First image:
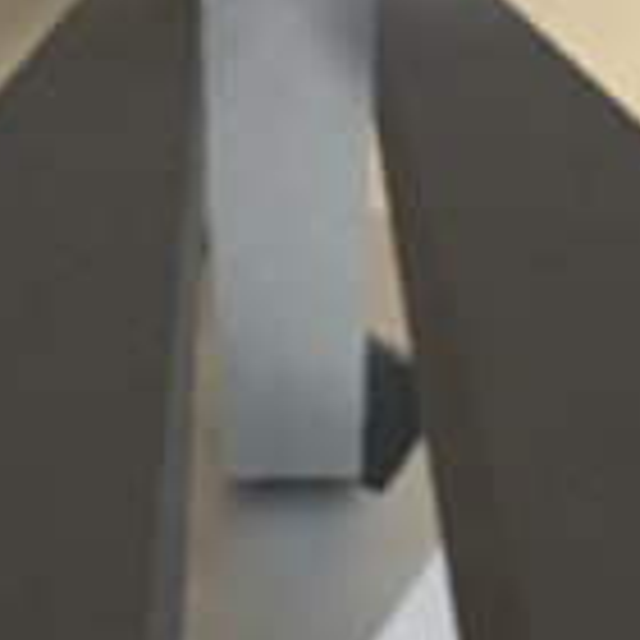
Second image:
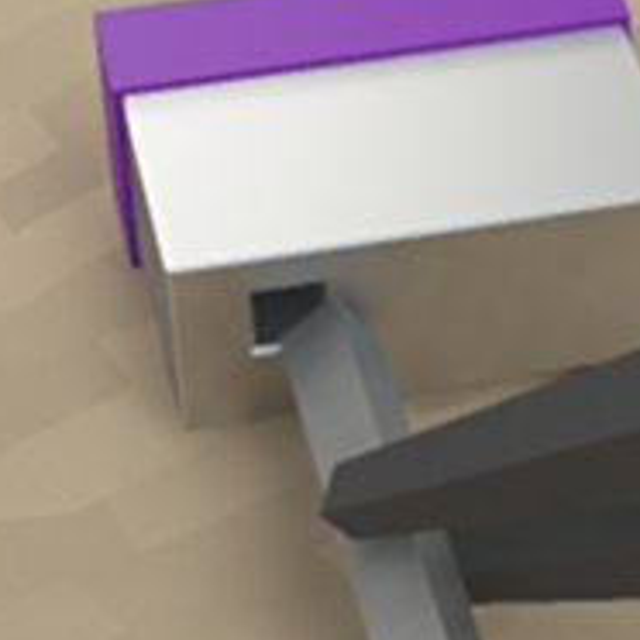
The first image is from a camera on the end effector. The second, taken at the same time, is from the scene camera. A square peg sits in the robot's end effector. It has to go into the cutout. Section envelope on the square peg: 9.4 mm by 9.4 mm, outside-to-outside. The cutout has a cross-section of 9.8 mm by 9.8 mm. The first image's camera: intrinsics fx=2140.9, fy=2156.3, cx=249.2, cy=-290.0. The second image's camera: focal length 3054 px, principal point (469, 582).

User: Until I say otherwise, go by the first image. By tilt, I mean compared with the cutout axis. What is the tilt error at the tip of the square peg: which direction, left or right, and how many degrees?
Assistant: Left, 3°
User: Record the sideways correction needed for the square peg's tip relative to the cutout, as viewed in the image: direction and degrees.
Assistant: Right, 3°
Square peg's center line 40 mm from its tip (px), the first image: (287, 34)
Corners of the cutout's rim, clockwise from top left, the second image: (251, 294), (326, 283), (329, 339), (255, 351)
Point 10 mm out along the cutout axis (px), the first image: (352, 316)
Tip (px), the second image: (328, 337)
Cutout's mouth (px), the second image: (290, 317)
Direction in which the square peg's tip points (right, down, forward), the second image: [-0.23, -0.66, 0.72]
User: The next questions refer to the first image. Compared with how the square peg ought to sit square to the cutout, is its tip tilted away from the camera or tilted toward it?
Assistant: Away from the camera
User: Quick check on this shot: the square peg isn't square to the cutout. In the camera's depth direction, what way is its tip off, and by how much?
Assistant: Away from the camera, 3°
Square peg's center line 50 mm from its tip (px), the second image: (410, 590)
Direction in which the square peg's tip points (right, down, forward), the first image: [0.02, 0.76, 0.65]
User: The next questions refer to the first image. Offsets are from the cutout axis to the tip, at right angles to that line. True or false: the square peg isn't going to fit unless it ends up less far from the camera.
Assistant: False
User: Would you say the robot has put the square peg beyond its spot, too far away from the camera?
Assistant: No
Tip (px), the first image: (290, 415)
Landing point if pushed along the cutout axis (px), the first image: (292, 430)
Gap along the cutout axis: 1.8 mm
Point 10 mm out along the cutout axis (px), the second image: (305, 368)
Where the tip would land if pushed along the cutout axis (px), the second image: (325, 328)
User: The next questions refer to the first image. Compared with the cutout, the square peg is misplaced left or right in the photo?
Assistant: Left
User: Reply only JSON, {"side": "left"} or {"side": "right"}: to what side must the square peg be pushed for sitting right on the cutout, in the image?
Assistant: {"side": "right"}
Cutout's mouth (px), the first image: (359, 403)
